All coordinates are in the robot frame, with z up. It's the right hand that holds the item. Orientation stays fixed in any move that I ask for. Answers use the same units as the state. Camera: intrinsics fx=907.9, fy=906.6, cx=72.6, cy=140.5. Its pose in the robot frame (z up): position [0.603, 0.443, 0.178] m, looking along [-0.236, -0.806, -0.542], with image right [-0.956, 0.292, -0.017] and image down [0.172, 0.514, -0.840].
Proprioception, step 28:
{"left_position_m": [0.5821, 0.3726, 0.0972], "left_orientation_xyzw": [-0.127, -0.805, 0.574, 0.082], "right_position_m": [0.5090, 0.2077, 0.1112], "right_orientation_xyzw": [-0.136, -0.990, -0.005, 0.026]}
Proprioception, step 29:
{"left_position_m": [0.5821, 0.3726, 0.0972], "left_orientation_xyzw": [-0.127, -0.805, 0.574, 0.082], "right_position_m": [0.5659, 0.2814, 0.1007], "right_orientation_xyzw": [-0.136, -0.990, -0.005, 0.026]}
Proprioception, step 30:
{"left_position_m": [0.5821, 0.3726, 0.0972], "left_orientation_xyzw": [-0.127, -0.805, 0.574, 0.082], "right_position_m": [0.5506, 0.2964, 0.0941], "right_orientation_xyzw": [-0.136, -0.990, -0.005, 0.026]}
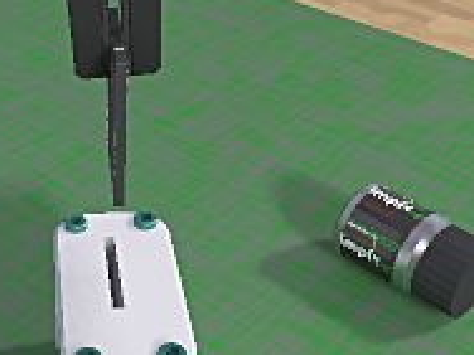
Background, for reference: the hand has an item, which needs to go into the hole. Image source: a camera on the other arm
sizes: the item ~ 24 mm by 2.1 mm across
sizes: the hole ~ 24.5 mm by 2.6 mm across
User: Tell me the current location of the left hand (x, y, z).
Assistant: [0.5821, 0.3726, 0.0972]
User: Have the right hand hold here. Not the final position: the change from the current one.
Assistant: [0.0000, 0.0000, 0.0000]
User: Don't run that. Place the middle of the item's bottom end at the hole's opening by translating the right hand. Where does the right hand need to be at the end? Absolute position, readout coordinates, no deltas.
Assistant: [0.5504, 0.2953, 0.0663]
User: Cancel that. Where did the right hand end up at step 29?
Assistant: [0.5659, 0.2814, 0.1007]
